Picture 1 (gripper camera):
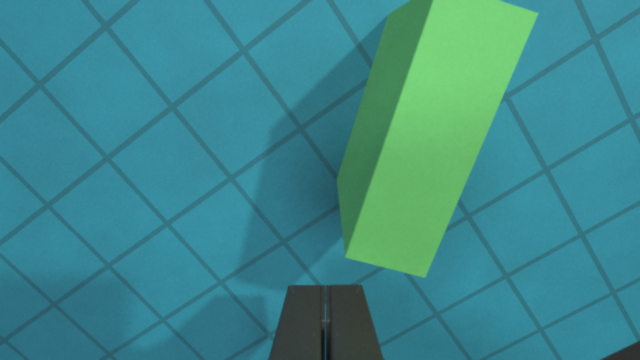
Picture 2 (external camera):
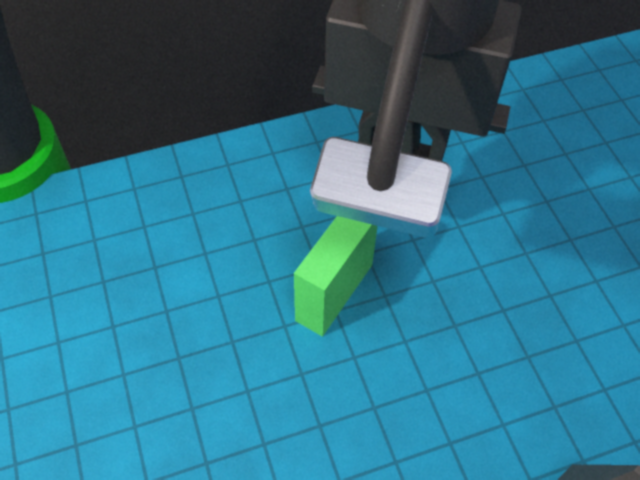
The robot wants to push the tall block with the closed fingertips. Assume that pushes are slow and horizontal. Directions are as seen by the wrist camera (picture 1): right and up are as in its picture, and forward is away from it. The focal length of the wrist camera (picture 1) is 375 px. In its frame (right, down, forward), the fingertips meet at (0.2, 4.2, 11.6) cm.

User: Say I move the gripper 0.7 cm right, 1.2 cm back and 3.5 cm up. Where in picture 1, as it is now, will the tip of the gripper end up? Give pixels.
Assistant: (350, 207)

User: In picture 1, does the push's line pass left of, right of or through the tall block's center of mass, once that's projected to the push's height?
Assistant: Left of it

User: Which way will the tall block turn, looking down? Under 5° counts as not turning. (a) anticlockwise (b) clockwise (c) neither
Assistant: b
